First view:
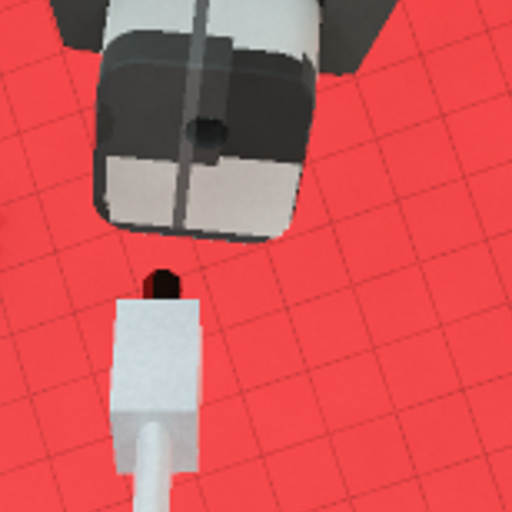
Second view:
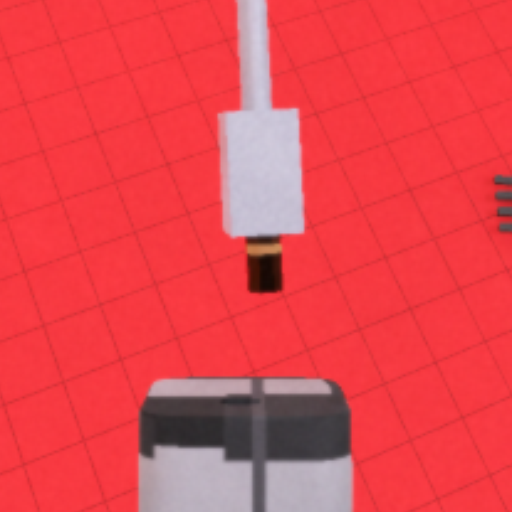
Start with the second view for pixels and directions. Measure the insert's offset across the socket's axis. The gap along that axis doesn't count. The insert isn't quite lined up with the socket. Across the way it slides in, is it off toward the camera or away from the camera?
away
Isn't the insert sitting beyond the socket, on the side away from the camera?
Yes
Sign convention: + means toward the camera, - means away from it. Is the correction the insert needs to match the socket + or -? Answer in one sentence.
The correction is +.
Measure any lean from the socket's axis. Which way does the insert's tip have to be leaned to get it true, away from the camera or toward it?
Toward
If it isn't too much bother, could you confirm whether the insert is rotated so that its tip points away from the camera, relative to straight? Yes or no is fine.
Yes
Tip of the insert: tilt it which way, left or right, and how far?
3° to the left
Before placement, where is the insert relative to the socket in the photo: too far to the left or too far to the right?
It's too far to the right.
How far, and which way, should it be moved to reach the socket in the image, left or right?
2.9 mm left
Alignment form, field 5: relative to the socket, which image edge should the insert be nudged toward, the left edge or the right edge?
Left edge
